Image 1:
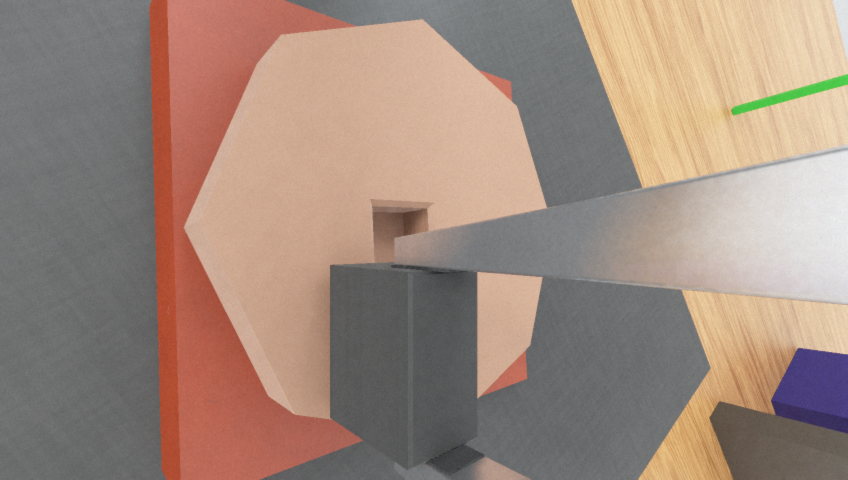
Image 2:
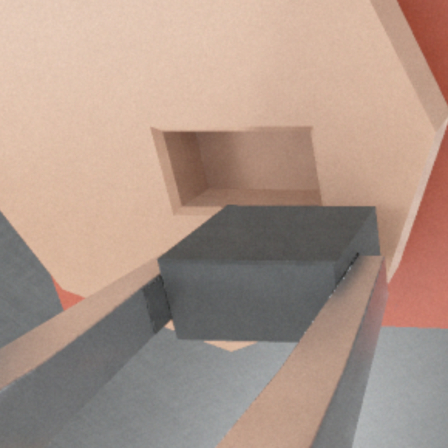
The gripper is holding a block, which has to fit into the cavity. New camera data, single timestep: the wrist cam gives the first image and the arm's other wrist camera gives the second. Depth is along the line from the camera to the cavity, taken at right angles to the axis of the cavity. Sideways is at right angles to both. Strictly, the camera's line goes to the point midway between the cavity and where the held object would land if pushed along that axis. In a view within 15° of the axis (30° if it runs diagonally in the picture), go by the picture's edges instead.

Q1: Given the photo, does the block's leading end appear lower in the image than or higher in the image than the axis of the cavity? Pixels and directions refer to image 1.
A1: lower
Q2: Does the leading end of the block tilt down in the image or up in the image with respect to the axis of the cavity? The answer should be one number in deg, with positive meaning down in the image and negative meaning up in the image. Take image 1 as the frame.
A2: -3
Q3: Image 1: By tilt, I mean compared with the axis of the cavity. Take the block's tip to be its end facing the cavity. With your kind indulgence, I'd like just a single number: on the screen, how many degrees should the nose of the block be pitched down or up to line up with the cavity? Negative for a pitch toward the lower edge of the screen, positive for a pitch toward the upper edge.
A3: -3°
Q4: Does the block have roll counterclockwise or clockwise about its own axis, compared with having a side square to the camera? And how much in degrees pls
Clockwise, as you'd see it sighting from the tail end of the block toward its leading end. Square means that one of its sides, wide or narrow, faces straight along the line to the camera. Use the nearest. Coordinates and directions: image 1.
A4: 23° counterclockwise
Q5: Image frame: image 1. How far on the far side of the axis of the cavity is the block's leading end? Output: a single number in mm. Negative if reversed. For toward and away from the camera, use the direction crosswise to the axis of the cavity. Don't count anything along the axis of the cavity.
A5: -16.4
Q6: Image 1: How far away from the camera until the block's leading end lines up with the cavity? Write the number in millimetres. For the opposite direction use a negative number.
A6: 16.4
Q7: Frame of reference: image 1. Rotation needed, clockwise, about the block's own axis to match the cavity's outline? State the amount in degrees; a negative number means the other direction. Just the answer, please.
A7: -1
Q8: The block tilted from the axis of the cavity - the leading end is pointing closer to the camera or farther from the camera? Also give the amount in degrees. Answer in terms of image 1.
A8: 2° closer
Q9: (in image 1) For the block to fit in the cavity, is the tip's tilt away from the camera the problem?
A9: No
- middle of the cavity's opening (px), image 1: [407, 271]
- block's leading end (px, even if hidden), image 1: [362, 334]
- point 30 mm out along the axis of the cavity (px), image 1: [469, 272]
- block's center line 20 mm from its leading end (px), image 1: [402, 347]
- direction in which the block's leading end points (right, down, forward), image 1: [-0.65, 0.00, 0.76]
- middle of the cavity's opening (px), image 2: [240, 172]
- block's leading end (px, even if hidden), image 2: [307, 240]
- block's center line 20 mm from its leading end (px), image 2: [281, 271]
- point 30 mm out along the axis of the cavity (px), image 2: [180, 213]
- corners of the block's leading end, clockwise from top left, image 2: [231, 206], [373, 207], [380, 273], [243, 271]
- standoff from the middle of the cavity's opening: 2.6 mm
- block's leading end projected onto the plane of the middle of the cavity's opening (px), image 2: [310, 236]
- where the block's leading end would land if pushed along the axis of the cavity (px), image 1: [358, 333]
